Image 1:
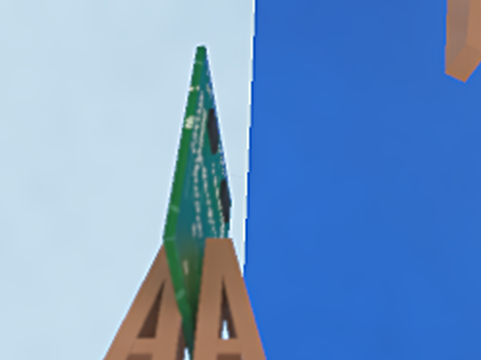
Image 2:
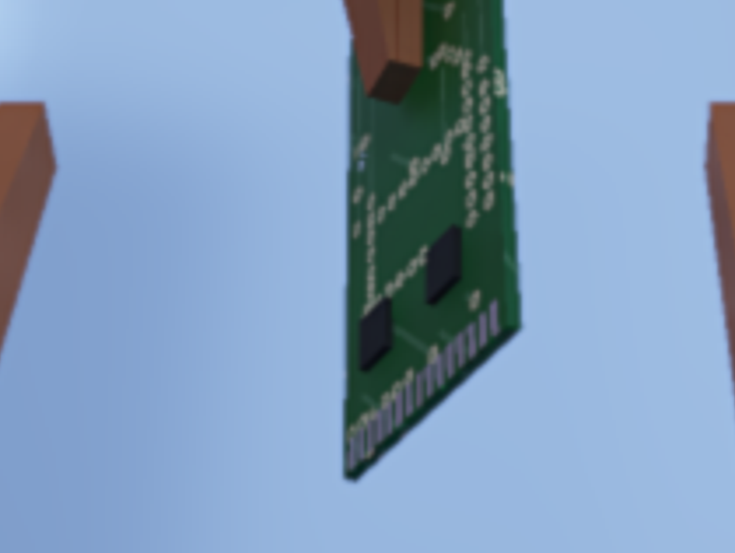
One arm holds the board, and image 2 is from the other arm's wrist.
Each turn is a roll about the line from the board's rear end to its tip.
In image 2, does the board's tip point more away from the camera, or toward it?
Toward

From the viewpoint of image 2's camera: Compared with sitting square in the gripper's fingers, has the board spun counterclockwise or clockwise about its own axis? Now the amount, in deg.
6.8° clockwise

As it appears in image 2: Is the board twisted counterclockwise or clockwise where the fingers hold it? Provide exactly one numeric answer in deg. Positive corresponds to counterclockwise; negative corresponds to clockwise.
-6.8

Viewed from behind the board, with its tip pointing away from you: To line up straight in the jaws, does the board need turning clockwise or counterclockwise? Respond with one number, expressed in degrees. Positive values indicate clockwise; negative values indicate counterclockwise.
6.8
